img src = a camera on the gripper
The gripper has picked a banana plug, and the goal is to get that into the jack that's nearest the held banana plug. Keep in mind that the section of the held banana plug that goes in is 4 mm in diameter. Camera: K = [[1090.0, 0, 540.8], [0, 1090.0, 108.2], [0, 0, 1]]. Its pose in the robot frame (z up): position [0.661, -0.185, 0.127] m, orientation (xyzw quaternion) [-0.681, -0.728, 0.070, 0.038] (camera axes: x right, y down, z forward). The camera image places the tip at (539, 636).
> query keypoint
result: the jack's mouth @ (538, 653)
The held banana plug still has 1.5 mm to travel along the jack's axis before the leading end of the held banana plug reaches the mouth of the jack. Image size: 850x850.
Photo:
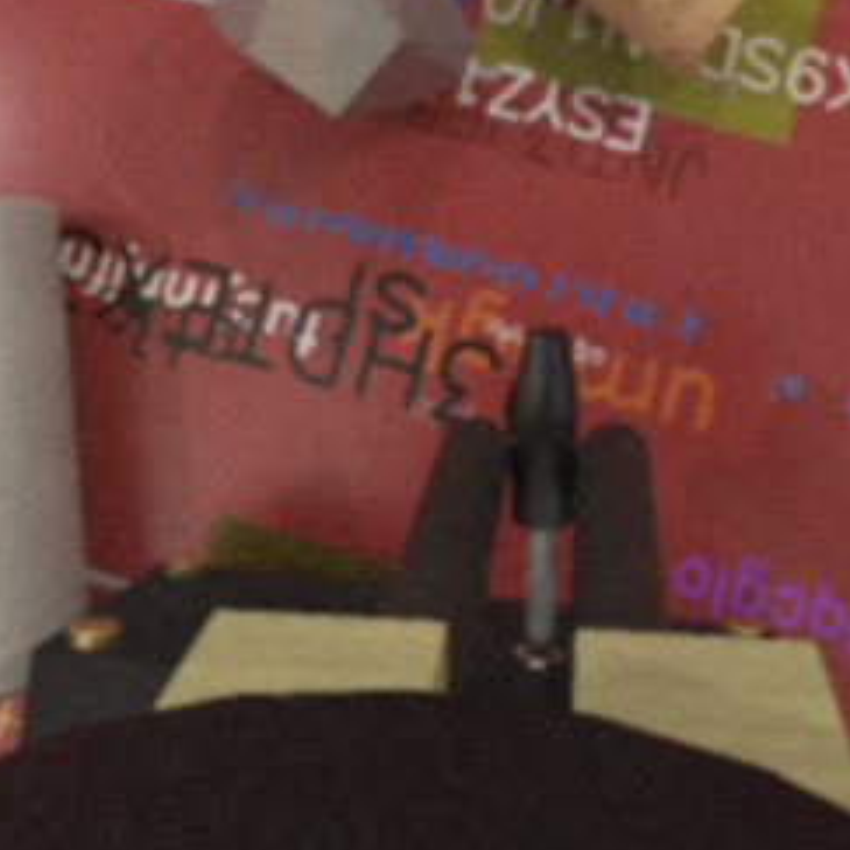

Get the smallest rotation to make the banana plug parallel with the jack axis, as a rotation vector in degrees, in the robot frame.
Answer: [0, -14, -4]

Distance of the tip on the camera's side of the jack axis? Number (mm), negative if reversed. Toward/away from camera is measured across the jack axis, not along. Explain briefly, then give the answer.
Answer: Tip at (539, 636), jack at (538, 653)
Gap along the axis ≈ 1.5 mm
Pushed straight in, it lands at (538, 647)
Its miss has a component of 5.7 px farther from the camera
Scale that way ≈ 2.4 px/mm
Offset = 5.7 / 2.4 = 2.4 mm
So: -2.4

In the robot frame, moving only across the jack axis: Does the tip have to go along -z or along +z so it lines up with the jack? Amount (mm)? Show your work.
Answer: Move right ≈ 0.0 mm, along [0.03, 1.00, -0.01]
Move farther from the camera ≈ -2.4 mm, along [0.00, -0.01, -1.00]
z: 0.0 × -0.01 + -2.4 × -1.0 = 2.4 mm
So: 2.4 mm +z

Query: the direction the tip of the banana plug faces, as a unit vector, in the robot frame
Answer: [0.97, 0.03, -0.24]

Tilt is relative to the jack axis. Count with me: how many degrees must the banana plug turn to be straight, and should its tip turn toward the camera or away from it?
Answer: 14 degrees, toward the camera.

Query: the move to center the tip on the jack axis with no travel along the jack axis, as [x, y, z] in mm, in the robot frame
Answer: [0.0, 0.0, 2.4]
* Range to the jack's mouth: 17.2 cm
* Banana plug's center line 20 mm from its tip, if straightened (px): (553, 491)
